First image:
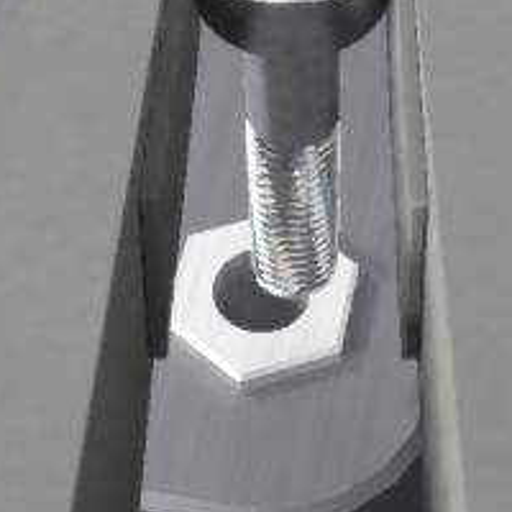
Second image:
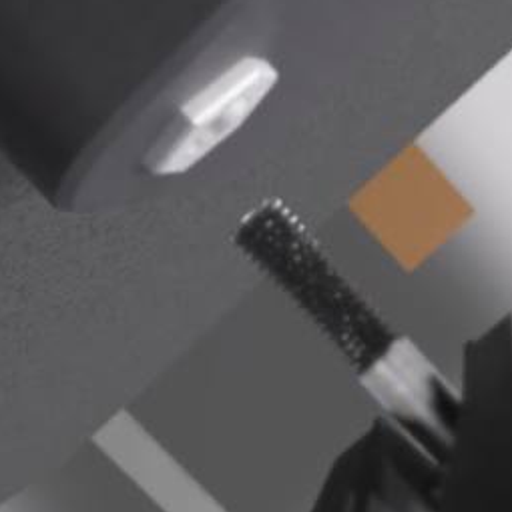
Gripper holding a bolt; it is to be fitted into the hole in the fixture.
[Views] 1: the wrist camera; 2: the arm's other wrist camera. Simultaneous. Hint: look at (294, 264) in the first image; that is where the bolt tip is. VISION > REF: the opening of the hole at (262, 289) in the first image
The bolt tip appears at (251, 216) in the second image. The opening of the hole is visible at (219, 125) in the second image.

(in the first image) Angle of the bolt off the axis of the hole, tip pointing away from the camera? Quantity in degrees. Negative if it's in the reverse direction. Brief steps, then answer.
If it were straight, the bolt would be seen about 33° from end-on
It's seen about 33° from end-on
Its rear end leans 33 - 33 = 0°
So: 0

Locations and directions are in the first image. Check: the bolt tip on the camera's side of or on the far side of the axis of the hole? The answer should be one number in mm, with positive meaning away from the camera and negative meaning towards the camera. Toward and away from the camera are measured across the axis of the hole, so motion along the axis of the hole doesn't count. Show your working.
The first image: tip at (294, 264), hole at (262, 289)
The second image: tip at (251, 216), hole at (219, 125)
Let g be the gap along the axis, d the offset away from the first image's camera, and s the offset to the right in the first image
s ≈ 2.3 mm
In the first image it looks 1.6 mm out along the axis: 0.54 g + 0.84 d - 0.01 s = 1.6
In the second image it looks 7.4 mm out along the axis: 0.98 g + 0.16 d + 0.07 s = 7.4
Solving: g = 7.9 mm, d = -3.1 mm
So: -3.1

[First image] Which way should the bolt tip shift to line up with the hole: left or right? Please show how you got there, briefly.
Tip at (294, 264), hole at (262, 289)
Gap along the axis ≈ 7.9 mm
Pushed straight in, it lands at (295, 324)
Its miss has a component of 32.5 px right
Scale that way ≈ 13.84 px/mm
Offset = 32.5 / 13.84 = 2.3 mm
So: Left
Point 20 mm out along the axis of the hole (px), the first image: (256, 121)
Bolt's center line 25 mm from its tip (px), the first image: (292, 26)
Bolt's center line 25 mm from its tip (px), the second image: (439, 420)
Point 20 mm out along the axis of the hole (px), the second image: (372, 292)
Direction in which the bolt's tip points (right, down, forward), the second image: [-0.66, -0.73, -0.18]
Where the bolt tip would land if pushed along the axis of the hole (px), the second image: (188, 148)

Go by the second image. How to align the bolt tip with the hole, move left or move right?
Right

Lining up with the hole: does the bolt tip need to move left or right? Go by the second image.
Right
